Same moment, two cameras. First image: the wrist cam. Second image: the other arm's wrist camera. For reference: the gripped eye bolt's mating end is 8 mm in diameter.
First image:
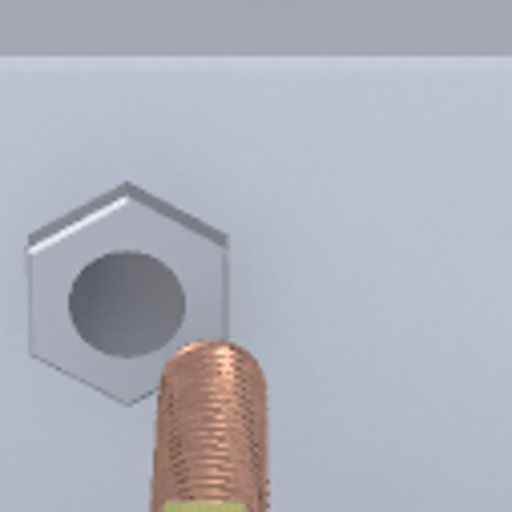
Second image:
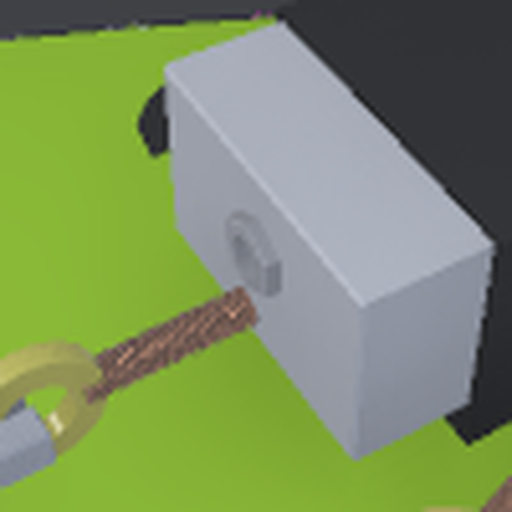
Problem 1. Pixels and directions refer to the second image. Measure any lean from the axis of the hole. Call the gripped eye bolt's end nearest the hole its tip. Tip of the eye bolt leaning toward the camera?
Yes
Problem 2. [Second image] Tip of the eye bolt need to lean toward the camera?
No
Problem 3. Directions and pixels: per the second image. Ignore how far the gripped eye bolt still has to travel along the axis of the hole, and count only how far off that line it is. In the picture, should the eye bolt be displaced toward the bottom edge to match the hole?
No
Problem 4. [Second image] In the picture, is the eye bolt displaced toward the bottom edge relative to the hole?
Yes
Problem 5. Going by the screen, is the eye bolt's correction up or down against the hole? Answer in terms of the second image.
The correction is up on the screen.
